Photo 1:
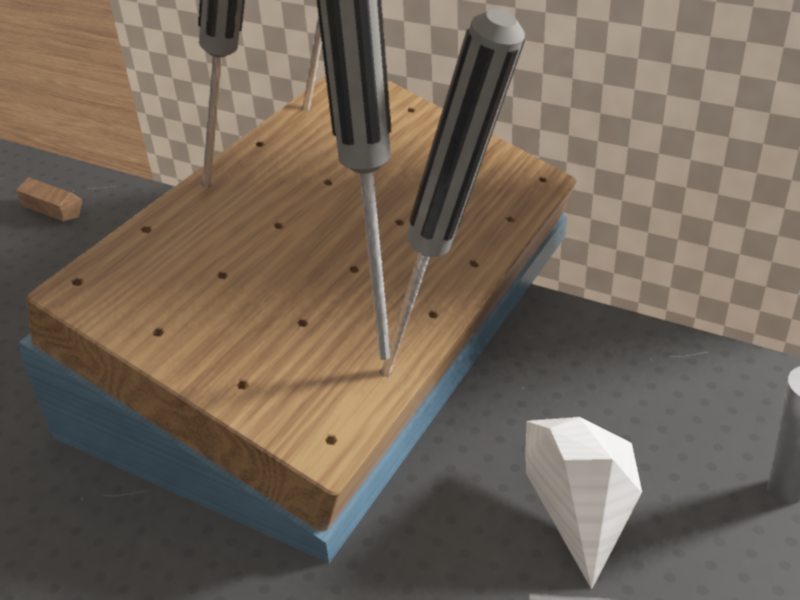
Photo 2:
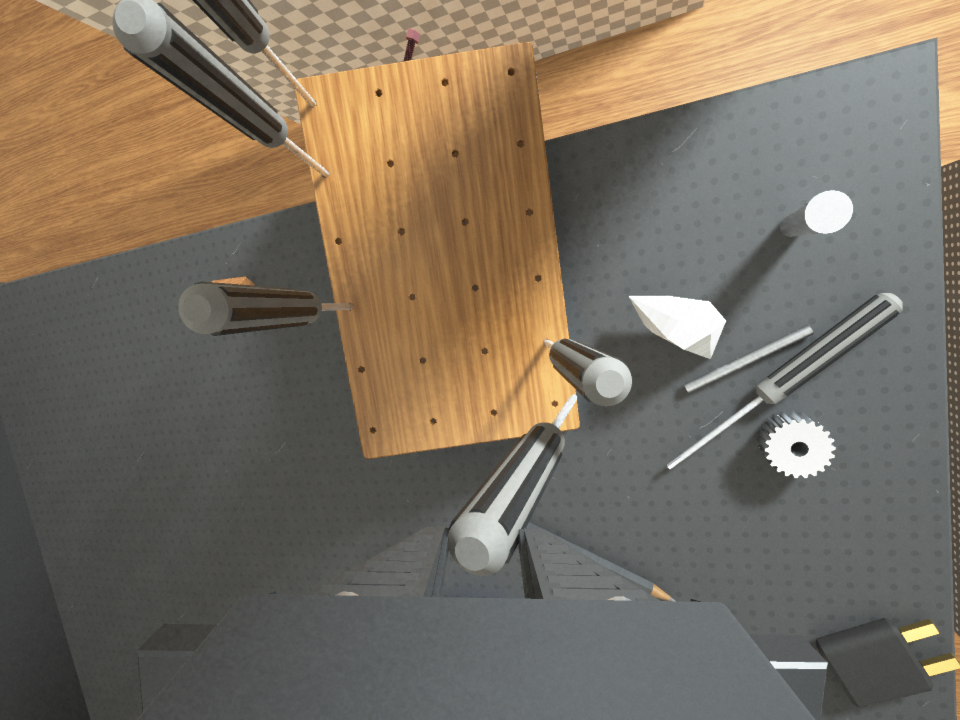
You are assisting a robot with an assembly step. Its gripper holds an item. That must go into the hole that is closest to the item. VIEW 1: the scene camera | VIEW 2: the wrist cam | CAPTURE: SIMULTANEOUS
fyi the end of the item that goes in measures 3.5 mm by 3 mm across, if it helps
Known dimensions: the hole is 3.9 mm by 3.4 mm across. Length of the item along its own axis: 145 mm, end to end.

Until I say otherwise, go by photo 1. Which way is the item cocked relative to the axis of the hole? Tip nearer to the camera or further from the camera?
Nearer

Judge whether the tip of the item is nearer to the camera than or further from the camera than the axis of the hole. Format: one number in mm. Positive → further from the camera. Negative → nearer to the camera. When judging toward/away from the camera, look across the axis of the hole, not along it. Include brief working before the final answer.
Photo 1: tip at (384, 357), hole at (330, 439)
Photo 2: tip at (573, 397), hole at (554, 404)
Let g be the gap along the axis, d the offset away from photo 1's camera, and s the offset to the right in photo 1
s ≈ 8.7 mm
In photo 1 it looks 28.1 mm out along the axis: 0.58 g + 0.82 d - 0.02 s = 28.1
In photo 2 it looks 2.3 mm out along the axis: 0.25 g - 0.96 d + 0.12 s = 2.3
Solving: g = 37.0 mm, d = 8.3 mm
Final answer: 8.3

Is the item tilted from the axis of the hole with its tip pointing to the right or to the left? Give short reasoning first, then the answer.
Tip at (384, 357)
50 mm back along its center line: (370, 217)
If it were straight, that would be at (422, 239)
The difference has a component of 55.9 px to the left
At about 3.73 px/mm, that's 55.9 / 3.73 = 15.0 mm
Its tail end leans asin(15.0 / 50) = 17° that way, so its tip points to the right
Final answer: Right
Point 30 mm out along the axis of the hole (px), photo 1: (346, 383)
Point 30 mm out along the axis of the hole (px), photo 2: (562, 416)
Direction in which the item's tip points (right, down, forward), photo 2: [0.32, -0.17, 0.93]
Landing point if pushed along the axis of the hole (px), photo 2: (562, 384)
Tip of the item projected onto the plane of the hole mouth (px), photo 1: (362, 427)

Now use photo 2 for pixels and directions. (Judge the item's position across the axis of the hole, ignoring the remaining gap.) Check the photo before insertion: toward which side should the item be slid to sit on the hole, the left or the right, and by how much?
The left, 4.0 mm

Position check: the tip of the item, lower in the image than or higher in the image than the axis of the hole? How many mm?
Higher, 11.3 mm

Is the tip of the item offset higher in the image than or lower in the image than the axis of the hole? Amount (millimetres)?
Higher, 11.3 mm
